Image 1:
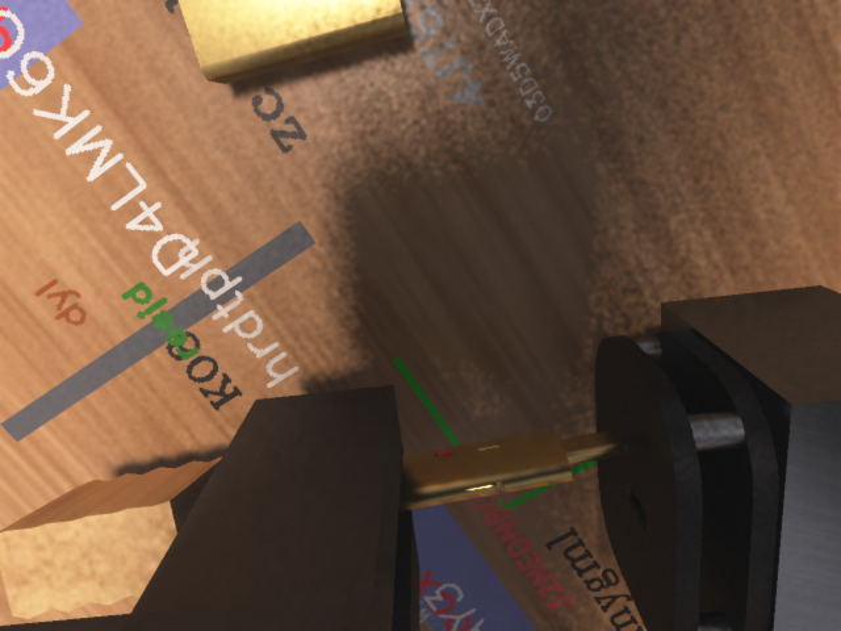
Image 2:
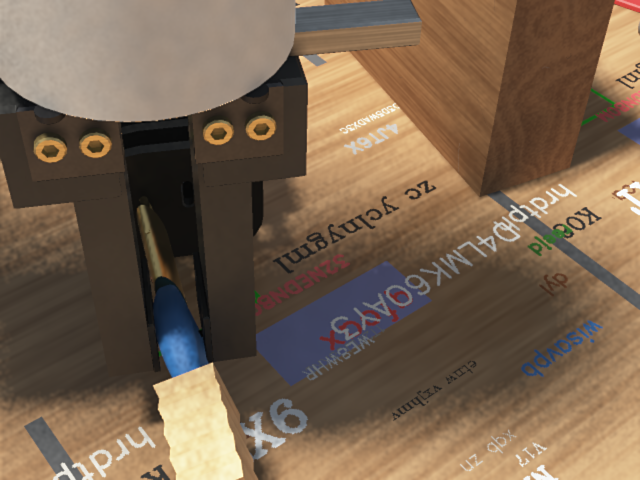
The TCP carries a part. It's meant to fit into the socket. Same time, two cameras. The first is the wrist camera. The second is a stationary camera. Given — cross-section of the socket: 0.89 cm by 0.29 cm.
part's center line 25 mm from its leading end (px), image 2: [163, 269]
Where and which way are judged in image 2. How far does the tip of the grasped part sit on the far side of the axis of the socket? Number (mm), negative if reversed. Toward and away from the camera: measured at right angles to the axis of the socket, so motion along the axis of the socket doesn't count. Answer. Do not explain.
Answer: 0.6
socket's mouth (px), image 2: [188, 194]
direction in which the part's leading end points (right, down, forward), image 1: [0.98, -0.20, -0.07]
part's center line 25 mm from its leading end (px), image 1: [465, 469]
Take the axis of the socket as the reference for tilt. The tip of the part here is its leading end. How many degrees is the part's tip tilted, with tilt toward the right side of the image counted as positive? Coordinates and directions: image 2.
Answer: -5.5°
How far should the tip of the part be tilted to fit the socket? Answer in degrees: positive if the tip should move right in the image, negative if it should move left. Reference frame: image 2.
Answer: +5.5°
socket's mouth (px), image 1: [636, 506]
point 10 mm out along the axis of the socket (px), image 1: [574, 512]
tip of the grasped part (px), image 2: [147, 206]
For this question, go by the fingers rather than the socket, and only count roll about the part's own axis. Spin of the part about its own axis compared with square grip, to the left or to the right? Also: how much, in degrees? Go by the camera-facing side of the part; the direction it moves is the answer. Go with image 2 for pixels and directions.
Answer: 14.0 degrees left
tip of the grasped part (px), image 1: [621, 441]
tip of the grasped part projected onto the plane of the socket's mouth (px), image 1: [634, 440]
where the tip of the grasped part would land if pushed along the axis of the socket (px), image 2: [146, 201]
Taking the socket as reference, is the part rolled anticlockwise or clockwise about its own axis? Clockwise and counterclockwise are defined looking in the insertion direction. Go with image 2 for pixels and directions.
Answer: anticlockwise
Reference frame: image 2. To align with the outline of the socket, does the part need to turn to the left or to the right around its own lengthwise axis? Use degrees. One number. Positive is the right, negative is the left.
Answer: 14.1
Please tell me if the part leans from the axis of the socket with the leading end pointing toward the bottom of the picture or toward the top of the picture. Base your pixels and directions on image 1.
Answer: up
